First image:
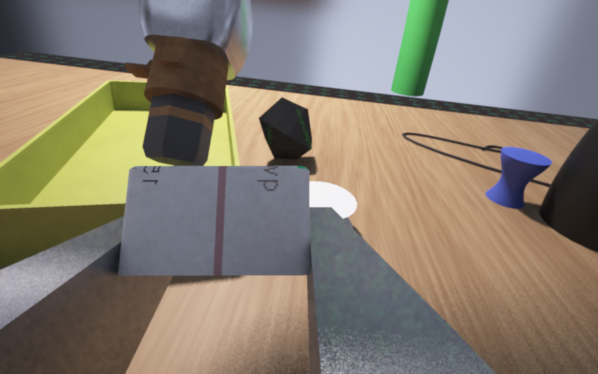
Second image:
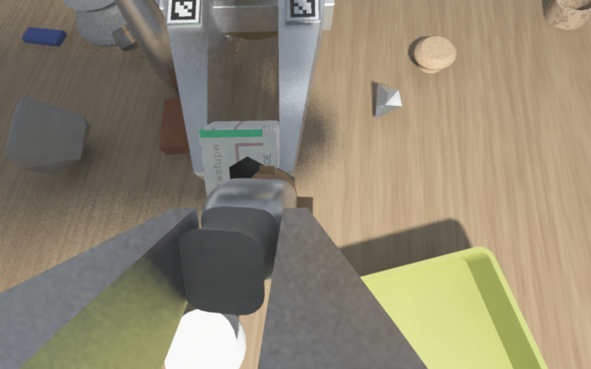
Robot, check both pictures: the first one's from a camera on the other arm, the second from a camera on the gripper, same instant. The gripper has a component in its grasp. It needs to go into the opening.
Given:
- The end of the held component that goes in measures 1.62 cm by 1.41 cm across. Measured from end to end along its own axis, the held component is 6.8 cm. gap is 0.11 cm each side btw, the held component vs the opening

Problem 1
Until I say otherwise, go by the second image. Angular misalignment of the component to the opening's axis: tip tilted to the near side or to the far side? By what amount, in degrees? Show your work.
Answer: Tip at (279,184)
50 mm back along its center line: (245,236)
If it were straight, that would be at (269,247)
The difference has a component of 2.6 px to the near side
At about 3.16 px/mm, that's 2.6 / 3.16 = 0.8 mm
Its tail end leans asin(0.8 / 50) = 1° that way, so its tip points to the far side
Final answer: far side, 1°
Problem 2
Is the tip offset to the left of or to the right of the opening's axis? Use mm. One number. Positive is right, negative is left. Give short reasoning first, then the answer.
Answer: Tip at (279,184), opening at (248,177)
Gap along the axis ≈ 6.8 mm
Pushed straight in, it lands at (280,179)
Its miss has a component of 30.7 px right
Scale that way ≈ 2.24 px/mm
Offset = 30.7 / 2.24 = 13.7 mm
Final answer: 13.7
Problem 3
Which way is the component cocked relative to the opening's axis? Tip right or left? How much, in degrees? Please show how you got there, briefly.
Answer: Tip at (279,184)
50 mm back along its center line: (245,236)
If it were straight, that would be at (269,247)
The difference has a component of 26.0 px left
At about 3.63 px/mm, that's 26.0 / 3.63 = 7.2 mm
Its tail end leans asin(7.2 / 50) = 8° that way, so its tip points right
Final answer: right, 8°
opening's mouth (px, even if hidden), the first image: (226,187)
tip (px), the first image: (174,162)
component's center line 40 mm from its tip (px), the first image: (200,21)
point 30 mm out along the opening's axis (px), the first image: (231,78)
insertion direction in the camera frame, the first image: [0.00, 0.98, -0.19]
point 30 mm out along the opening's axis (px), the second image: (236,204)
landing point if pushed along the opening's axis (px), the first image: (172,188)
